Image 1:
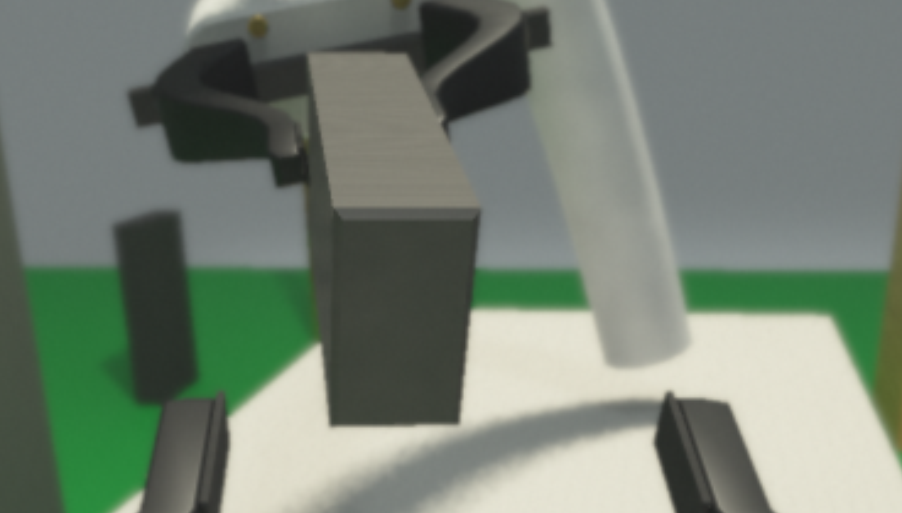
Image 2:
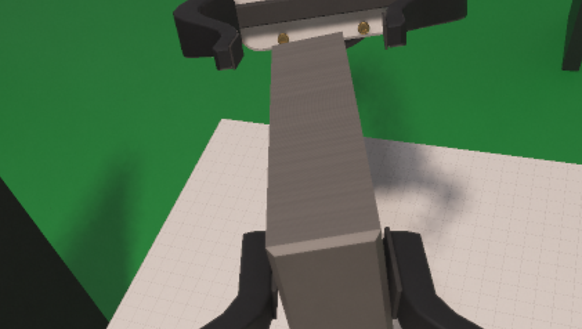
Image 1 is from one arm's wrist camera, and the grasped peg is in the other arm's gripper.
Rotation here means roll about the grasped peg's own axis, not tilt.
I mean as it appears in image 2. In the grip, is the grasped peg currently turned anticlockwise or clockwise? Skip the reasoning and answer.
Anticlockwise
